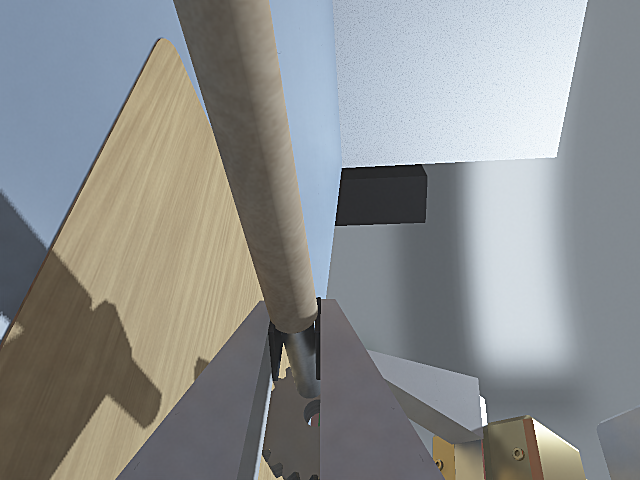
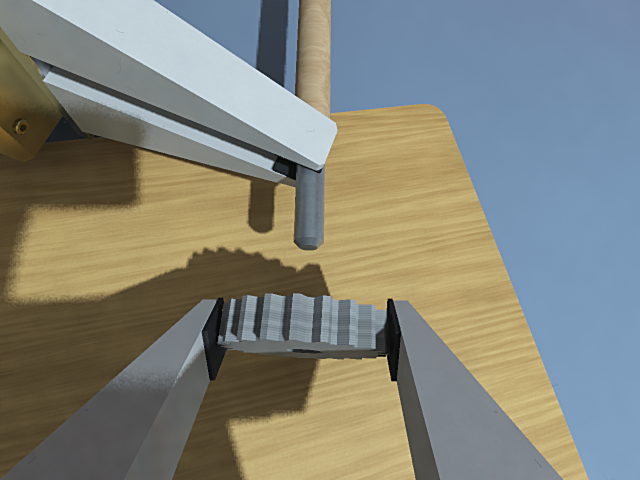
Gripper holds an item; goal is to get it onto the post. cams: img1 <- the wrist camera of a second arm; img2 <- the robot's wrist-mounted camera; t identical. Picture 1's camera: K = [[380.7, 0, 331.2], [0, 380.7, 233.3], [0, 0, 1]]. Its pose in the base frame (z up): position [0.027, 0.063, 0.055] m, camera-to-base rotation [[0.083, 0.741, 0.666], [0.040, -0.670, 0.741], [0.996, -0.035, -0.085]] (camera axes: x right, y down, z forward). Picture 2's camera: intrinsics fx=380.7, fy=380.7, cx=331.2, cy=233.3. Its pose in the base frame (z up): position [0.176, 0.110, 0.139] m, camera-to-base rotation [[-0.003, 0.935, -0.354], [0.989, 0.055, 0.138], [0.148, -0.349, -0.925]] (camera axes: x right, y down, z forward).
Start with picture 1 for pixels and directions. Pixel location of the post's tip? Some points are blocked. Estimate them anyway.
(311, 387)

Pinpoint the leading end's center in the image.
(317, 412)

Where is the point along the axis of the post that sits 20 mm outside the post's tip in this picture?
(317, 414)

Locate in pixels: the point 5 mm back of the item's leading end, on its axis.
(319, 419)

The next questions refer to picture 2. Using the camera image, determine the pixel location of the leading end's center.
(306, 313)

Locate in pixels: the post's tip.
(308, 247)

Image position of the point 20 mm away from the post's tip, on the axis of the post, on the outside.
(306, 319)

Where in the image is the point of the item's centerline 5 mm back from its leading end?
(305, 332)

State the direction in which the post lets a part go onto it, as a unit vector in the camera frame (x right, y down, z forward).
[0.00, -0.94, 0.34]

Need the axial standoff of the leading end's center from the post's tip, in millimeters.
18 mm

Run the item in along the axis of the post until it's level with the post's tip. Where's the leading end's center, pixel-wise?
(308, 247)

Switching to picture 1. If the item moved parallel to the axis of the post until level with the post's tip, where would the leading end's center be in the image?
(311, 387)

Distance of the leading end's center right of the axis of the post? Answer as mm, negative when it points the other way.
0

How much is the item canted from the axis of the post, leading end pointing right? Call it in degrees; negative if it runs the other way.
-1

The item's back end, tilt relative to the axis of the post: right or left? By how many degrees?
Right, 1°

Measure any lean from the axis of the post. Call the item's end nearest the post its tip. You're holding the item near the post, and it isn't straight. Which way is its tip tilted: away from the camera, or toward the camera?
away

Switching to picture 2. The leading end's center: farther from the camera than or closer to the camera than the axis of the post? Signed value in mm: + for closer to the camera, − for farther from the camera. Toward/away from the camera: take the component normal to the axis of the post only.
0

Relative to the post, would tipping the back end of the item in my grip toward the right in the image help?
Yes
